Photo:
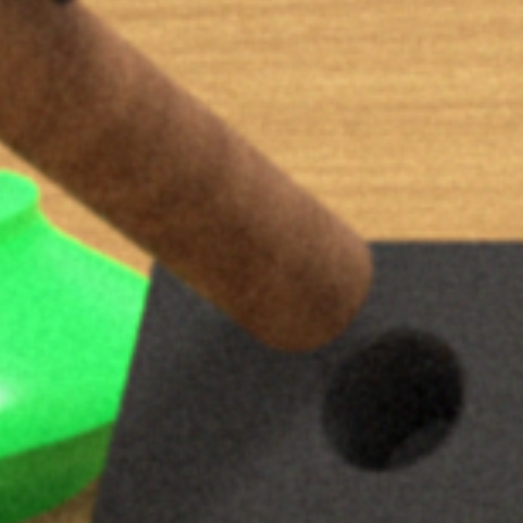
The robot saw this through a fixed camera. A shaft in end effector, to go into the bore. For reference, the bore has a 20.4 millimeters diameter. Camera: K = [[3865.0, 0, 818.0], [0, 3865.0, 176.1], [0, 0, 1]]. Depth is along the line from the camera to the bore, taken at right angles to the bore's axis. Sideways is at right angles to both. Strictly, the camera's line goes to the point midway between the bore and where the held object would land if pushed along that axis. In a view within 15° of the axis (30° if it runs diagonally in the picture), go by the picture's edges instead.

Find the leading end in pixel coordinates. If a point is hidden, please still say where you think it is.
[312, 288]
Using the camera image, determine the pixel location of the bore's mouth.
[388, 401]
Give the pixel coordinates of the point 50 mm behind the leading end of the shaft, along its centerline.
[112, 130]
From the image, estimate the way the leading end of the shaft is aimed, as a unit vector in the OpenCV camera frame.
[0.40, 0.42, 0.81]
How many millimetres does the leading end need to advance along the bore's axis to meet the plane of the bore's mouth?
3.6 mm
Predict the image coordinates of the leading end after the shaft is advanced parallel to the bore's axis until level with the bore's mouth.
[321, 300]
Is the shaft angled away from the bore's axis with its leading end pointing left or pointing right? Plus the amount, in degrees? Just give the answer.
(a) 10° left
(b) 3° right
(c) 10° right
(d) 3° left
c
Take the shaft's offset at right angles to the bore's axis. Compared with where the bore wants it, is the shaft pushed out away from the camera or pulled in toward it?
Pushed out
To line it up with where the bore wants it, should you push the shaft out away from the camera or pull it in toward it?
Pull in
